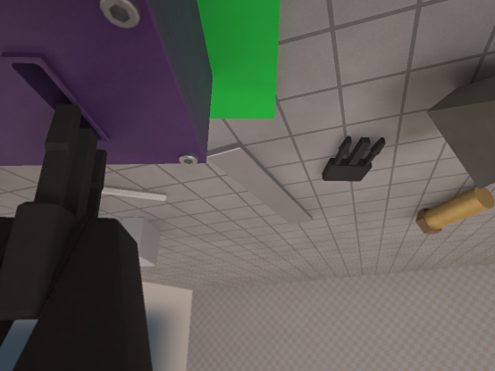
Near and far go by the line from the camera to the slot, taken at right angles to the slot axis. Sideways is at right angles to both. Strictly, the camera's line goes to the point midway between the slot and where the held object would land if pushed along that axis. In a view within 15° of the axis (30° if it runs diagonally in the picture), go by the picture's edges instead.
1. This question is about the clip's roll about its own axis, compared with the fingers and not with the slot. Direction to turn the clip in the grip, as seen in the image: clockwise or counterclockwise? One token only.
counterclockwise
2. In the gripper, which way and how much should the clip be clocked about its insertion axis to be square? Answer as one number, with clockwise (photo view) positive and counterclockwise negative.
-13°
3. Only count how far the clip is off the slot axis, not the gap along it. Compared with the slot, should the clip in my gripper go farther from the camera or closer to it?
It should go closer to the camera.
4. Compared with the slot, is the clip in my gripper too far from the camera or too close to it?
It's too far from the camera.
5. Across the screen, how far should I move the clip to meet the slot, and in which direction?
6.4 mm to the left
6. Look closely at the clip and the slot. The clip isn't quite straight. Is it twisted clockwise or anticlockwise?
clockwise
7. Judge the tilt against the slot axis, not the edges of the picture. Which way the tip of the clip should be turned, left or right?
It should be turned to the right.
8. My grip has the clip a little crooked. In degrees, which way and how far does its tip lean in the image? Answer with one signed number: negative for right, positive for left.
4°
